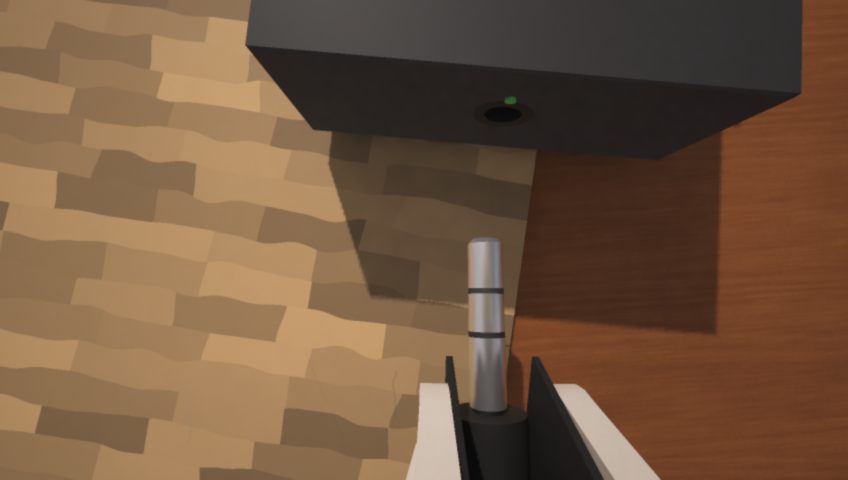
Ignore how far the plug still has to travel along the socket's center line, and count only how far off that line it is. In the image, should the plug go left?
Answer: No

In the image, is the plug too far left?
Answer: Yes

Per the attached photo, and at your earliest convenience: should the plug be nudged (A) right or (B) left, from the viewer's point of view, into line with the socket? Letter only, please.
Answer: A

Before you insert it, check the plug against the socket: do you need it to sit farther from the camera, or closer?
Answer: Farther

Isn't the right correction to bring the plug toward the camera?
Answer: No

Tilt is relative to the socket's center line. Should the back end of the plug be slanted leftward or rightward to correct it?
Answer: It should be slanted leftward.

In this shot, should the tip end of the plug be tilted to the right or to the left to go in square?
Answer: It should be tilted to the right.

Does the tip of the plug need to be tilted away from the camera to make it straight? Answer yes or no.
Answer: no
